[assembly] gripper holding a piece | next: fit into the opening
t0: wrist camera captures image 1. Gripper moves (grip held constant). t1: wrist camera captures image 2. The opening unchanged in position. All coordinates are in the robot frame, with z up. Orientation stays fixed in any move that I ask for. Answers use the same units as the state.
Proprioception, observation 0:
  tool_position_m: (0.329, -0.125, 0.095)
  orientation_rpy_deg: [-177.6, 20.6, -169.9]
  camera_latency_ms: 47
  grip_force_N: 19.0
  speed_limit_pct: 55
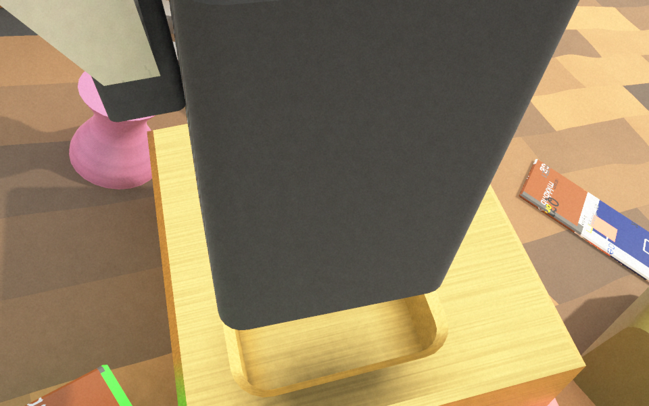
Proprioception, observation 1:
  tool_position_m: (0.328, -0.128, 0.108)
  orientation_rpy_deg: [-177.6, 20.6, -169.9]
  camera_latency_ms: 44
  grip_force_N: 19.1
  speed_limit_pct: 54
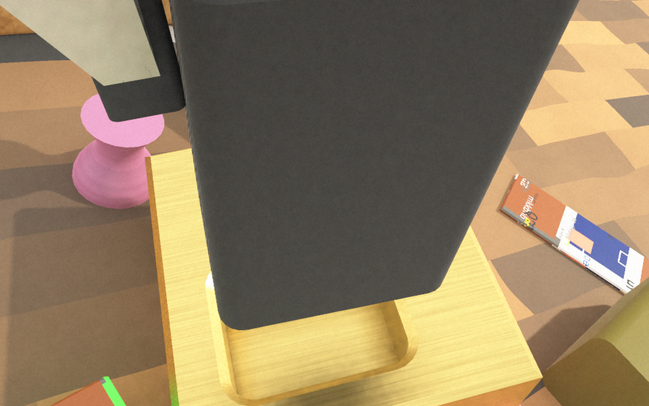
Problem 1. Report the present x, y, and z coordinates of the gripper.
(0.328, -0.128, 0.108)

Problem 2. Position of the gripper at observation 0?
(0.329, -0.125, 0.095)
